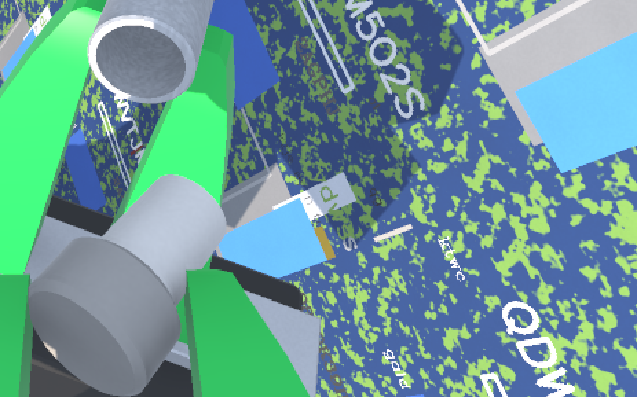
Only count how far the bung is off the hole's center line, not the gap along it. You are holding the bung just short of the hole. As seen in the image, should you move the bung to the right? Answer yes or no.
No

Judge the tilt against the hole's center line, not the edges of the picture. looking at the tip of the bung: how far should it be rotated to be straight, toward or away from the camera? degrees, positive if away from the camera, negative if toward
+4°

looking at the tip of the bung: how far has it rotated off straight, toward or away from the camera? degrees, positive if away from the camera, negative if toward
-4°

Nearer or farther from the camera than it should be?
farther

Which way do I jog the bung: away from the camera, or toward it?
toward

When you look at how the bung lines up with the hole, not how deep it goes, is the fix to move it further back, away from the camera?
No

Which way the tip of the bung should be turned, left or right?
It should be turned to the left.

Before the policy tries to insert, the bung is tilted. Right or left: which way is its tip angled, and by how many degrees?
Right, 21 degrees
